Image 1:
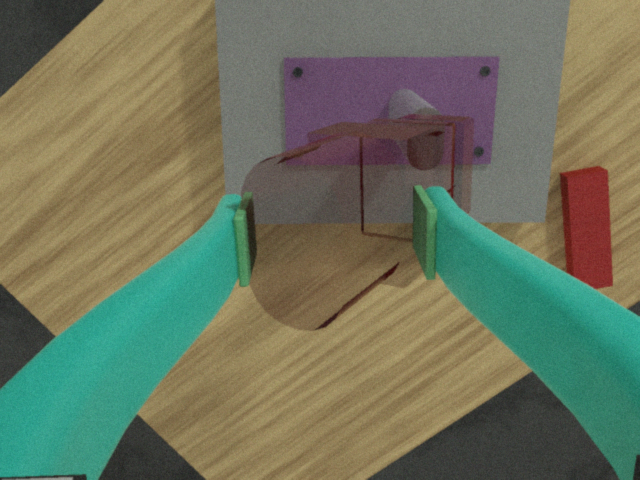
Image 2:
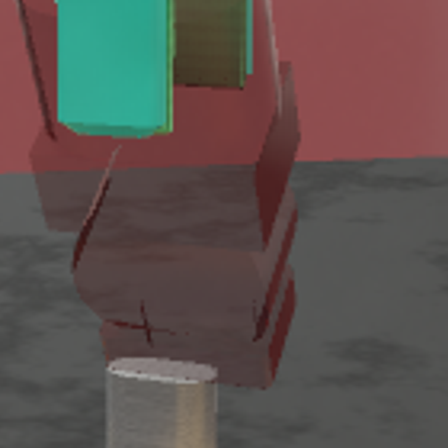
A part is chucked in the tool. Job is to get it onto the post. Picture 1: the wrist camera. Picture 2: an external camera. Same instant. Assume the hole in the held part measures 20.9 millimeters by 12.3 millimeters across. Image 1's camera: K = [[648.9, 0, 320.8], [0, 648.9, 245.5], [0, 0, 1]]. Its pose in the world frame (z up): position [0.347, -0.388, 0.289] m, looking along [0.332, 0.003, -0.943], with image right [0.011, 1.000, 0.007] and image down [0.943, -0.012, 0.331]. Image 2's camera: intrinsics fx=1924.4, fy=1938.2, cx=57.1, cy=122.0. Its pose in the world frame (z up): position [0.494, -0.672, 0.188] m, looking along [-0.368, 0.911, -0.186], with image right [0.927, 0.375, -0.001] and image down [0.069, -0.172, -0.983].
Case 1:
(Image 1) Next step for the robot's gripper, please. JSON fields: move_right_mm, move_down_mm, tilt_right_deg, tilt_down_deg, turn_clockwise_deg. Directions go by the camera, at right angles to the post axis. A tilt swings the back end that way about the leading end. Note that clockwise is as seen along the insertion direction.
{"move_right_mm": -3.5, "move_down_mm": -6.6, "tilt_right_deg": 32, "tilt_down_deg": -2, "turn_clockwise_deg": 2}
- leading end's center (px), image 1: (438, 163)
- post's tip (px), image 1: (425, 139)
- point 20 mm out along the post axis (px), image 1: (436, 151)
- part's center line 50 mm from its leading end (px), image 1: (365, 205)
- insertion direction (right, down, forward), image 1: [-0.01, -0.33, 0.94]
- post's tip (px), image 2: (161, 369)
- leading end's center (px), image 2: (202, 333)
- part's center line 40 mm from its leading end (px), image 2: (173, 174)
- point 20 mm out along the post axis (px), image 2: (162, 263)
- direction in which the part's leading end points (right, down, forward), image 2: [0.17, 0.74, 0.65]
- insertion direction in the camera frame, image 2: [0.00, 0.98, 0.19]
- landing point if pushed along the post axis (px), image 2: (202, 368)
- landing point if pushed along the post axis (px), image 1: (435, 159)
